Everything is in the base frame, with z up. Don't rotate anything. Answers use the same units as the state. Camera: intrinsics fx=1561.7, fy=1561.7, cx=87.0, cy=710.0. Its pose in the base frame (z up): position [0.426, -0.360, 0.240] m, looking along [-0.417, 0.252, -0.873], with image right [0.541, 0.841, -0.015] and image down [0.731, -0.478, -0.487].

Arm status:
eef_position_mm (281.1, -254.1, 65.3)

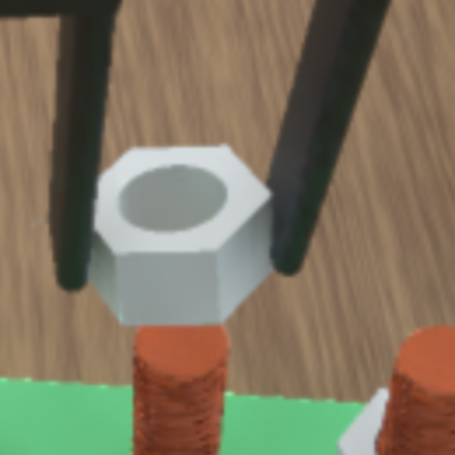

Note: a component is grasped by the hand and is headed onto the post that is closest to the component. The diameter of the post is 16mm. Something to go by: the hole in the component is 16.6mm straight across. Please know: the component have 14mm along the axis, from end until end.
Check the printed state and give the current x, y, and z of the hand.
(281.1, -254.1, 65.3)
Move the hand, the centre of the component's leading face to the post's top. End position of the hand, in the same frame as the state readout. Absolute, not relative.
(283.0, -254.1, 51.4)
